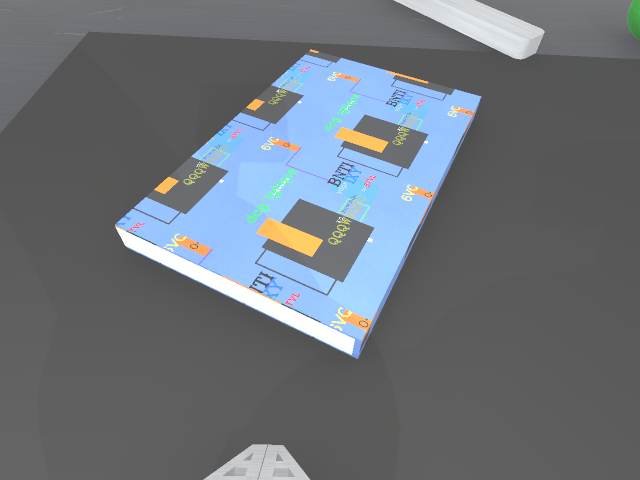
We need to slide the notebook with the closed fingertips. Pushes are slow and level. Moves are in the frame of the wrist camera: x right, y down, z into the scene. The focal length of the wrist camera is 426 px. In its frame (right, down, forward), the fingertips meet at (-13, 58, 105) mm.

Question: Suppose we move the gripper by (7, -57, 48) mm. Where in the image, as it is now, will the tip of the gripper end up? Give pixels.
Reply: (304, 242)

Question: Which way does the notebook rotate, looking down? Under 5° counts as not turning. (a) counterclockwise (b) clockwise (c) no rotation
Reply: c

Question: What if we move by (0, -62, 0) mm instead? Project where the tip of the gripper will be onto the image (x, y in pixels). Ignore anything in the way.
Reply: (267, 222)

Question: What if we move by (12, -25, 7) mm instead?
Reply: (317, 366)

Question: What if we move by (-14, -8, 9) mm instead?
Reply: (218, 425)
